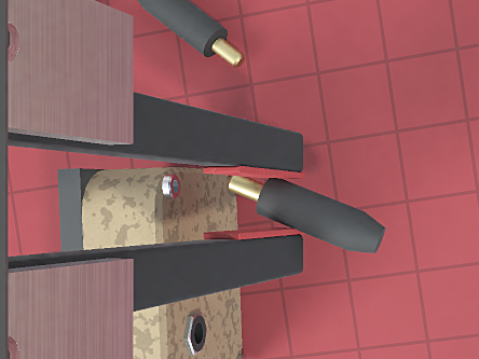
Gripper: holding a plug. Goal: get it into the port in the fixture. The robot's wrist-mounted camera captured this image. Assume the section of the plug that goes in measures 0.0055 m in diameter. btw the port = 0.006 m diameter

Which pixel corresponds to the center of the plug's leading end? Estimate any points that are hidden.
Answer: x=231, y=181

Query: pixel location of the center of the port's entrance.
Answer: x=198, y=333

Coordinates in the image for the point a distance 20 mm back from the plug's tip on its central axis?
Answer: x=295, y=206

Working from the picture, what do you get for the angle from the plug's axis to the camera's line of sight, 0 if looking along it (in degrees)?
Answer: 69

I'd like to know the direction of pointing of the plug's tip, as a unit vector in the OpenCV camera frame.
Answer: [-0.92, -0.36, 0.12]

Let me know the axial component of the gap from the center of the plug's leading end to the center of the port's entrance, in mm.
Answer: 12.0

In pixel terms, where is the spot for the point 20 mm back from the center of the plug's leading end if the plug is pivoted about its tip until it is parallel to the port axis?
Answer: x=300, y=178

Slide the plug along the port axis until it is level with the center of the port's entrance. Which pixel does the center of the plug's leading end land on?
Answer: x=190, y=182

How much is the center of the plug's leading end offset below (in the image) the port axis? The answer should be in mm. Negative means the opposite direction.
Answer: -43.1

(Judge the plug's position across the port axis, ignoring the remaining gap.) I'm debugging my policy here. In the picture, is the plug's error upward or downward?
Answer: Upward

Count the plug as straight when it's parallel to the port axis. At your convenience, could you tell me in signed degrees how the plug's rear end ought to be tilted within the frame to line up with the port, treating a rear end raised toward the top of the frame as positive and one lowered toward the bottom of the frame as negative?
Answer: +23°

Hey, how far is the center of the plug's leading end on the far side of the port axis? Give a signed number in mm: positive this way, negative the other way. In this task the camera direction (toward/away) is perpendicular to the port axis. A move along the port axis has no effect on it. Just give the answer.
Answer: -5.8
